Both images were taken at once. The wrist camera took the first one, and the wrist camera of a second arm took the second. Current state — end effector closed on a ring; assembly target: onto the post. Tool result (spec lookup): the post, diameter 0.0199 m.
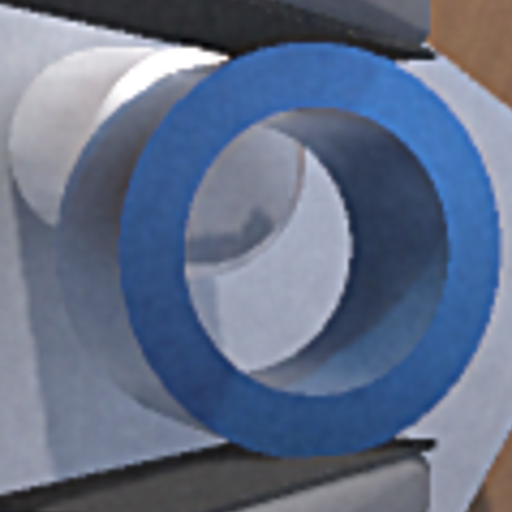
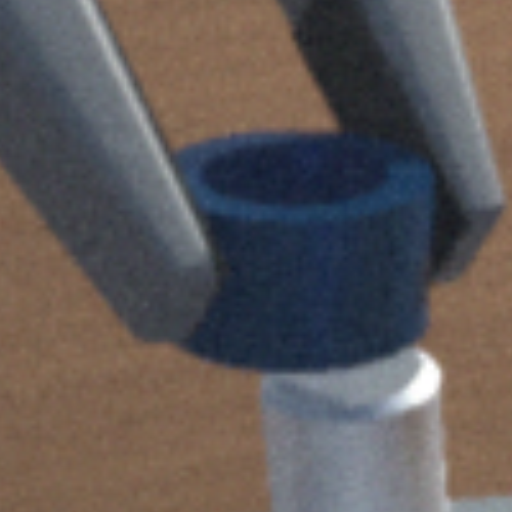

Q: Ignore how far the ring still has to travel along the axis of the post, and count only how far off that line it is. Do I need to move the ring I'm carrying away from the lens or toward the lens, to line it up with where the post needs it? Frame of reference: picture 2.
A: I need to move it away from the lens.
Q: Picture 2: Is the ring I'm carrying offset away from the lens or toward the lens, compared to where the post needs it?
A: It's offset toward the lens.
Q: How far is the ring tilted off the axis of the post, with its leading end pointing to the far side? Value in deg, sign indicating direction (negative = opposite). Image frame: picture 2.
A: -3.9
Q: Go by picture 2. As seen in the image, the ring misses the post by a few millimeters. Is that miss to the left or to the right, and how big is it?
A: To the left, 5.3 mm
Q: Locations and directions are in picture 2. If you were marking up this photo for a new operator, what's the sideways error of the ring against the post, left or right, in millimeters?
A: Left, 5.3 mm
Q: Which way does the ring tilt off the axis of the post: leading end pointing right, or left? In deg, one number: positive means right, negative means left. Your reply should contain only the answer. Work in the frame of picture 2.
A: -4.6
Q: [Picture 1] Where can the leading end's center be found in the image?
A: (236, 247)
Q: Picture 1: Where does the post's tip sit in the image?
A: (205, 165)
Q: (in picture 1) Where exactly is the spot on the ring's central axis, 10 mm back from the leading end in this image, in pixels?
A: (283, 249)
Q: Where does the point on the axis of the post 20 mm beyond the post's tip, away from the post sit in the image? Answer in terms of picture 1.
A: (301, 185)
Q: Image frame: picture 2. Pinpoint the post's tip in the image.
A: (348, 369)
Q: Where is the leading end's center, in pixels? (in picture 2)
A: (295, 321)
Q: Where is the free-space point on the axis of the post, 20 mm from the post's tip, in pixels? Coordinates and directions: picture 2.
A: (334, 207)
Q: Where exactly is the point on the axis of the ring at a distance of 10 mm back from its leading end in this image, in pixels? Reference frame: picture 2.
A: (295, 236)
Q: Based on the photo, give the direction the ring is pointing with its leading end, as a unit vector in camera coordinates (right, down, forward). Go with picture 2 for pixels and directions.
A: [-0.05, 0.93, 0.37]
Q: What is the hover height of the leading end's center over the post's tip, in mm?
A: 8.0 mm
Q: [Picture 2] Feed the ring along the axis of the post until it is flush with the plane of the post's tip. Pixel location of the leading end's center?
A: (301, 386)
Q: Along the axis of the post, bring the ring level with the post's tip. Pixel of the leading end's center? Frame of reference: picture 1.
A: (201, 236)
